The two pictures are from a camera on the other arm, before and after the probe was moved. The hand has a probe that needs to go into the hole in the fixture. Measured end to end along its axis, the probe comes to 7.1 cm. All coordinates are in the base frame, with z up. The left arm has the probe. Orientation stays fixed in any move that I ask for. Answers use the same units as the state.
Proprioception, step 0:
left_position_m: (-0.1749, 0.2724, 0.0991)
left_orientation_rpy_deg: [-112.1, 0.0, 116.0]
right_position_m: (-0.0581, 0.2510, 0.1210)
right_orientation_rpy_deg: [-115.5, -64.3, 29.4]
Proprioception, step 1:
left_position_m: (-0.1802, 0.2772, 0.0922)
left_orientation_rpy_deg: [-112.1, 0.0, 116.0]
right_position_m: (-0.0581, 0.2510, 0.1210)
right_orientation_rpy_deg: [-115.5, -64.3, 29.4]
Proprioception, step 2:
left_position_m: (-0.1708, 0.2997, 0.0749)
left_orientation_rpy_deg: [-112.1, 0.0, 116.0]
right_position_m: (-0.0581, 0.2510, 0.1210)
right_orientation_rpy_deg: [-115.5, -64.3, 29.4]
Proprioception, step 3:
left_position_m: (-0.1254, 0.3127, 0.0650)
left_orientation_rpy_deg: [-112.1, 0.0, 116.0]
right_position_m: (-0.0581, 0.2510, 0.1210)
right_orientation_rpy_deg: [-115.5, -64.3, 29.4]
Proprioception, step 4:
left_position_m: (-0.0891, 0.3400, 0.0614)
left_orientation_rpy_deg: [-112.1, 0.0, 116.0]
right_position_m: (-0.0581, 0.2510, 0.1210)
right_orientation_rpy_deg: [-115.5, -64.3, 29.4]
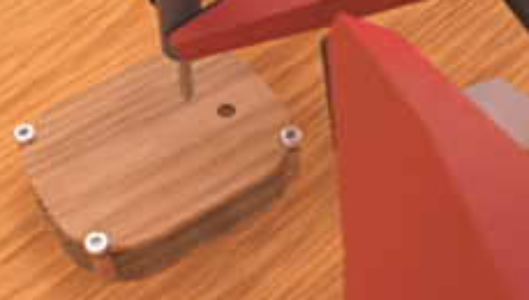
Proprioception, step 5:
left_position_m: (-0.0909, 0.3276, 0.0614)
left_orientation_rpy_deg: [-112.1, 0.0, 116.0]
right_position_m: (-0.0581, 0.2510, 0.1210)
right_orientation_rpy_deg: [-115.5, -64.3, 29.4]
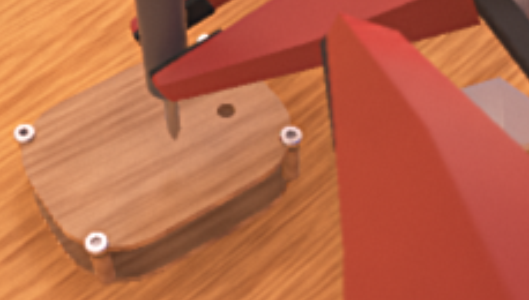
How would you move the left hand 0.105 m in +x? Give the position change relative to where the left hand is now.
(0.1050, 0.0000, 0.0000)
